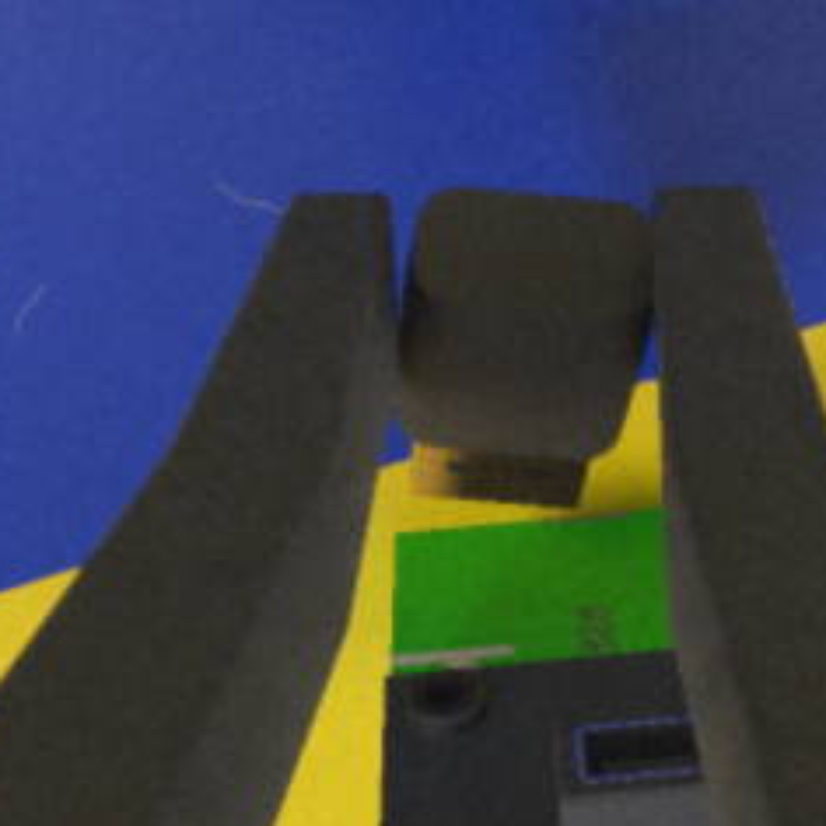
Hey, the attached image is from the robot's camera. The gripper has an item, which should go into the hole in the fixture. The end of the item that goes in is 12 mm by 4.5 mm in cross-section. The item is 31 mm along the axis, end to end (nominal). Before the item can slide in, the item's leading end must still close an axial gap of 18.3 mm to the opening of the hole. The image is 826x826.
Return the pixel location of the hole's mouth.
(669,746)
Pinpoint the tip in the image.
(494,474)
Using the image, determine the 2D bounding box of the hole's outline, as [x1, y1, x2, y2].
[580, 714, 760, 778]
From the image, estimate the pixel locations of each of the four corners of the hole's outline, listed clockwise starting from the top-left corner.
(580,730), (751,714), (760,761), (585,778)
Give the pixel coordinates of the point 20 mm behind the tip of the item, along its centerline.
(519,343)
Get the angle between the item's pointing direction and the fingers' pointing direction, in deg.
57.5
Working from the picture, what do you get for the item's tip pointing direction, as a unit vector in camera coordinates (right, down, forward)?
[-0.10, 0.55, 0.83]
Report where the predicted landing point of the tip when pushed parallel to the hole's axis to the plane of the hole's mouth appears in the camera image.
(516,677)
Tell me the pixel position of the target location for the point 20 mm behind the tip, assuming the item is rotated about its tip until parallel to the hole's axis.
(468,224)
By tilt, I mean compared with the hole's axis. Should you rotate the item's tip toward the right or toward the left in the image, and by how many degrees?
Toward the right, 8.3°
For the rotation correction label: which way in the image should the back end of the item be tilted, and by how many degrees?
Left, 8.3°
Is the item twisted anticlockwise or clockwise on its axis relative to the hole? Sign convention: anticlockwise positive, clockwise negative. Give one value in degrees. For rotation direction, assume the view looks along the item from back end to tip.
-5.2
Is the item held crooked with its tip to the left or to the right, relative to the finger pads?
left
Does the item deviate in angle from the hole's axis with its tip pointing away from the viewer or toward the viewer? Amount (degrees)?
31.6° away
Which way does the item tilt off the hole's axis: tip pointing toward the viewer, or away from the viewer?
away
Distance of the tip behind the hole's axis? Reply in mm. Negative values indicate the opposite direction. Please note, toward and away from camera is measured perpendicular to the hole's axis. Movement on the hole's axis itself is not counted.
9
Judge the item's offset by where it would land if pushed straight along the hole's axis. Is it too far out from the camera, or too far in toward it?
Too far out from the camera, 9 mm.
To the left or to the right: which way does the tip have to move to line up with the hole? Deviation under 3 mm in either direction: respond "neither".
right
